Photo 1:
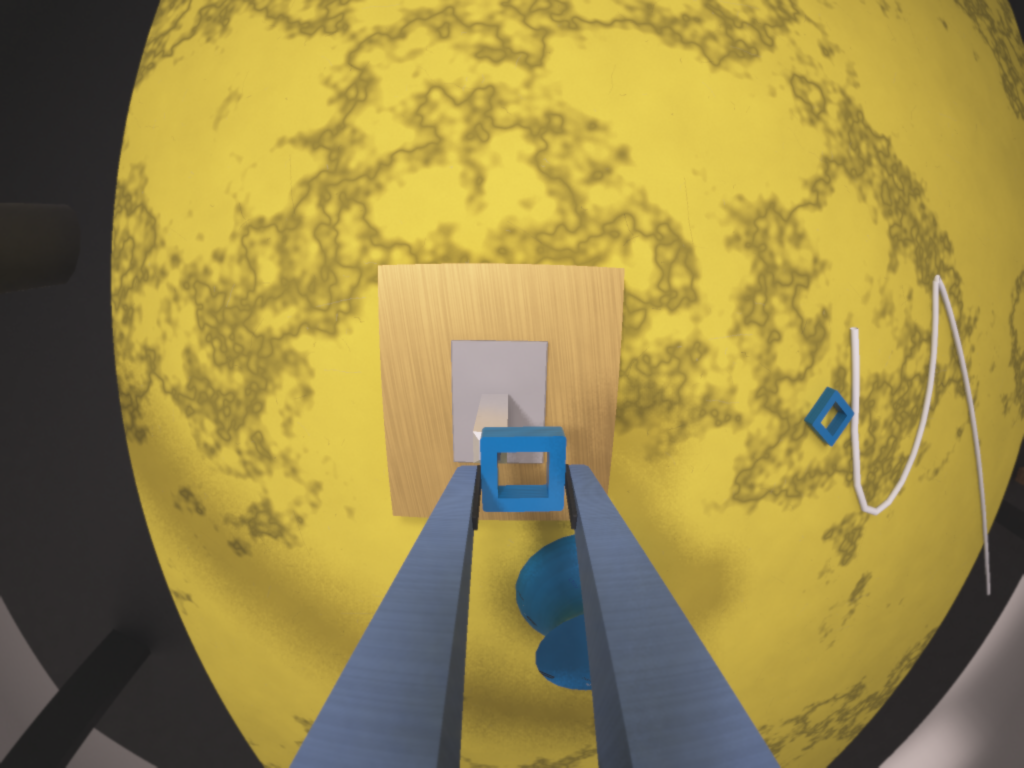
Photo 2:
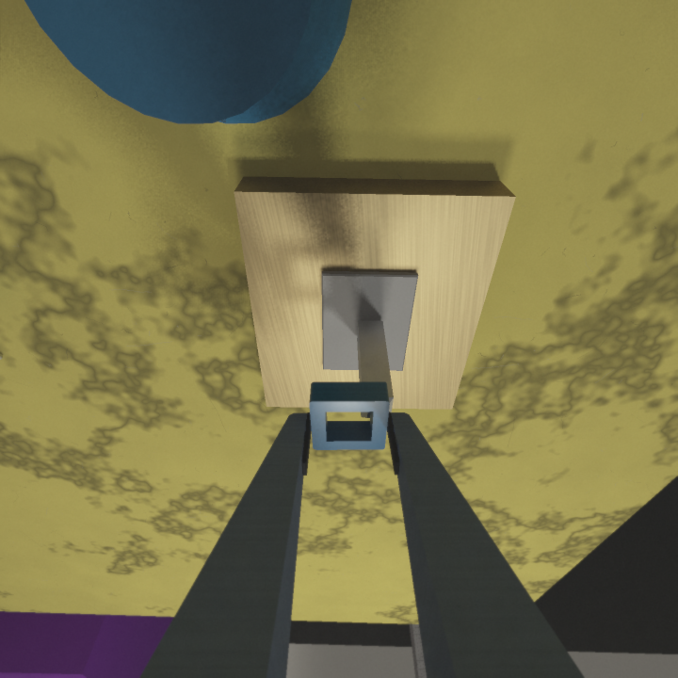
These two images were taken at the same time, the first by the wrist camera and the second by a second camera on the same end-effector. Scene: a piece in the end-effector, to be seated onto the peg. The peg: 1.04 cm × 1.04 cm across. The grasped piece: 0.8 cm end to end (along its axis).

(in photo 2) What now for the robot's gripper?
Shift the piece 9 mm right and 5 mm to the far side. Then slide it straight on.
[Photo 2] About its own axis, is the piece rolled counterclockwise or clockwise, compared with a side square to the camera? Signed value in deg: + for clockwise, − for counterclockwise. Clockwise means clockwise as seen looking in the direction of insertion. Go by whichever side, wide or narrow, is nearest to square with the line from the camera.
1
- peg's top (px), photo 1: (489, 450)
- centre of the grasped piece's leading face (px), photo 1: (522, 463)
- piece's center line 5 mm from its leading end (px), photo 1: (522, 470)
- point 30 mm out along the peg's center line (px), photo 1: (484, 498)
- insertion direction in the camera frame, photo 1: [0.00, -0.24, 0.97]
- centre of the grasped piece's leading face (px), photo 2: (348, 406)
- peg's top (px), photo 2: (377, 412)
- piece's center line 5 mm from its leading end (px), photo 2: (348, 418)
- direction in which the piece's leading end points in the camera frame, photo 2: [0.00, -0.63, 0.78]
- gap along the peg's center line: 1 mm
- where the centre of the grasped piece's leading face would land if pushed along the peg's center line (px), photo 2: (348, 404)
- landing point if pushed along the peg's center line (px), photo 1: (522, 462)
